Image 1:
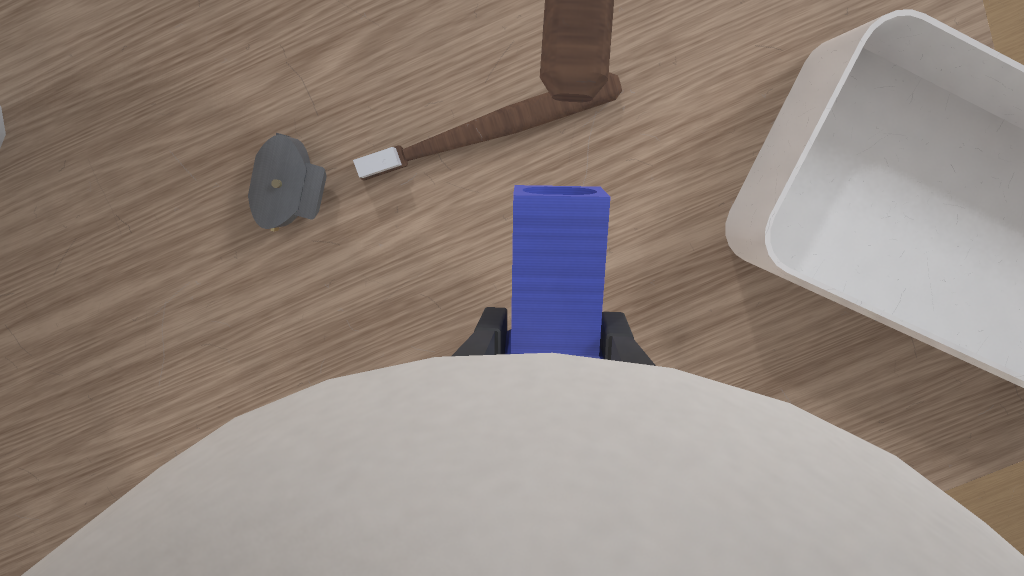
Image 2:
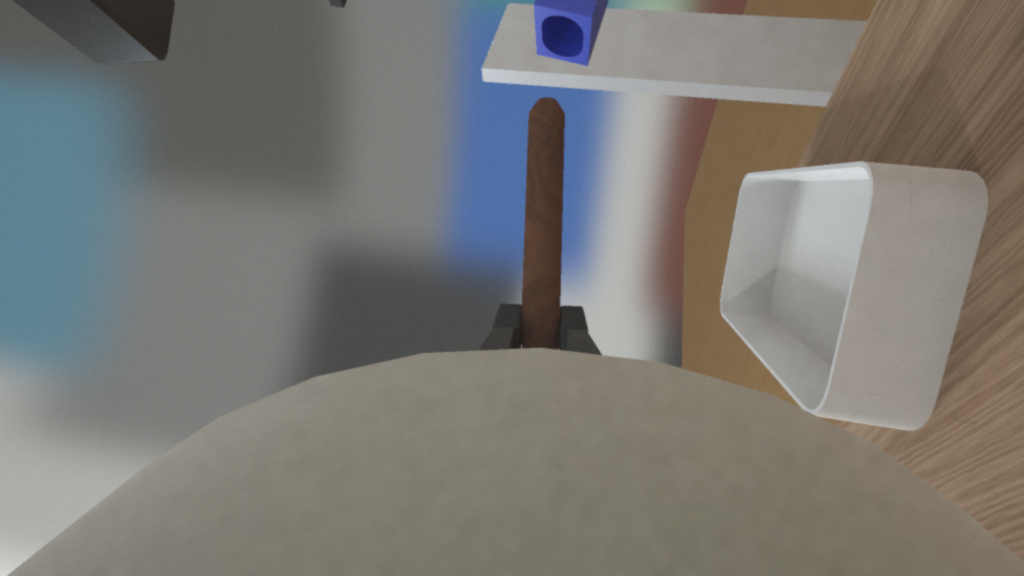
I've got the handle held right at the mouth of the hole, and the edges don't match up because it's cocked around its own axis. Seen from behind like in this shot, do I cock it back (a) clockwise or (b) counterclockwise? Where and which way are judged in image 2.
b
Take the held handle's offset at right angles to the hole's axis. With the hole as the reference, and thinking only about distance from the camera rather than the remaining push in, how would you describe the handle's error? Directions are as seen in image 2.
Further from the camera than the target
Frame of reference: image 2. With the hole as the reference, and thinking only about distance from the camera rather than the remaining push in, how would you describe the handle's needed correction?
Closer to the camera
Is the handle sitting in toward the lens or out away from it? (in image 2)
out
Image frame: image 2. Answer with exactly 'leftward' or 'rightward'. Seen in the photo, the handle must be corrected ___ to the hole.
leftward
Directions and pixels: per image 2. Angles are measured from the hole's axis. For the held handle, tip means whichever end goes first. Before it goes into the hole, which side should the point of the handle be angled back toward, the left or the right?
It should be angled back toward the right.
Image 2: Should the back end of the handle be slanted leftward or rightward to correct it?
It should be slanted leftward.
